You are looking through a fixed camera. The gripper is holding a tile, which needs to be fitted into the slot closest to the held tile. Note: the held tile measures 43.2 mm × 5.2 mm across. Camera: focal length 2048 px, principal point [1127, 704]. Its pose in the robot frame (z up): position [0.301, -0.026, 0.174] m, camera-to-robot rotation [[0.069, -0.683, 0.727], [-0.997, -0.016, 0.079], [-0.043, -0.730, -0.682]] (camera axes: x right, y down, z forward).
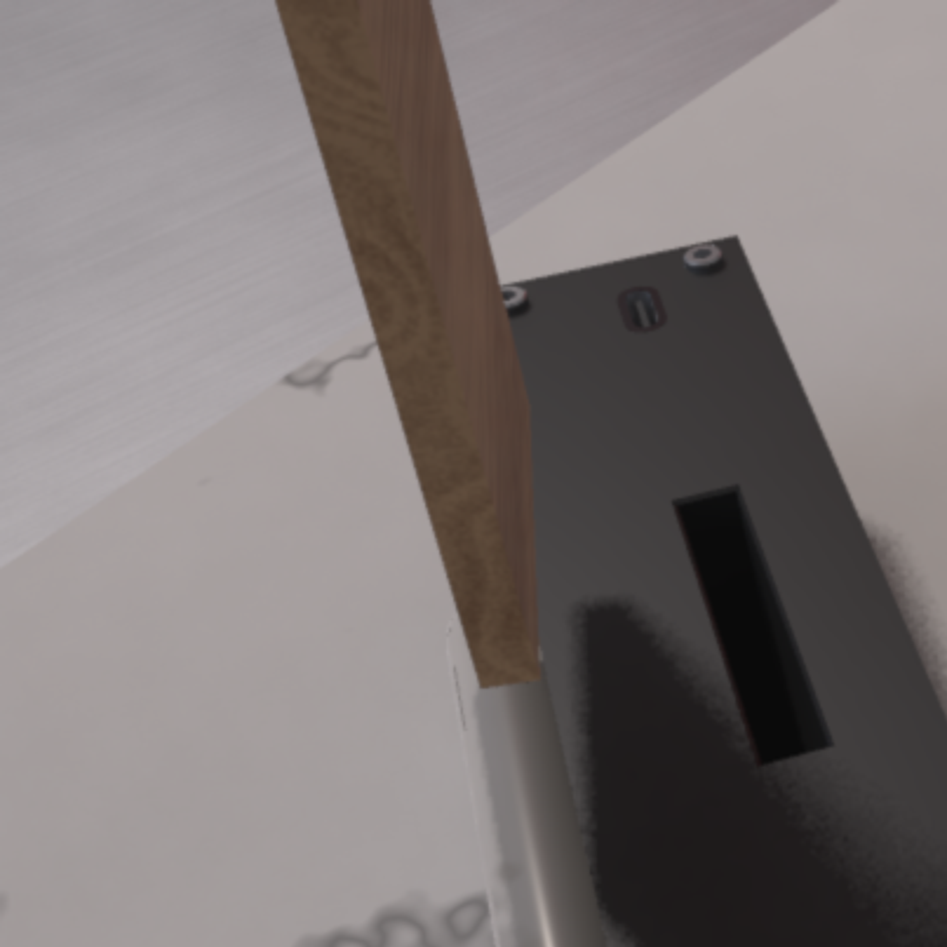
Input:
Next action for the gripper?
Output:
Swing the tile's back end 2.1 degrees left, pivoting on its tip. Twist it 6.5 degrees counterclockwise, as seen from its back end. Shift the tile 20.7 mm right. Then push it straight in.

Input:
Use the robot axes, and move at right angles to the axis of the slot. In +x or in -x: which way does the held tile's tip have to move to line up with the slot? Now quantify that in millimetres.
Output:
+x, 8.4 mm

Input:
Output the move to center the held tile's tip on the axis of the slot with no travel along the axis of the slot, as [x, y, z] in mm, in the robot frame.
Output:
[8.4, -19.0, 0.0]

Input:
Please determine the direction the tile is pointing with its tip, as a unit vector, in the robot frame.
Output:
[0.01, 0.04, -1.00]

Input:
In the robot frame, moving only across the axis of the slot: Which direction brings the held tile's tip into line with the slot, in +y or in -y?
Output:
-y

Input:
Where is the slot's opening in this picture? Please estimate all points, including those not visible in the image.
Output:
[747, 614]

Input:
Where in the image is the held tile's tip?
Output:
[507, 537]

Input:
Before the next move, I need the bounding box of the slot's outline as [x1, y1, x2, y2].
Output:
[675, 487, 829, 762]

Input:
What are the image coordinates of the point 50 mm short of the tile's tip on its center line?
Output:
[376, 47]

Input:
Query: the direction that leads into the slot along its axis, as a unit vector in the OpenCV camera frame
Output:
[0.04, 0.73, 0.68]

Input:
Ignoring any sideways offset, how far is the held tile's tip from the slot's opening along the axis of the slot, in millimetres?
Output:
16.7 mm

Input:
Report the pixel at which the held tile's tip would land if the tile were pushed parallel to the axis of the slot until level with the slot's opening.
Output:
[548, 665]
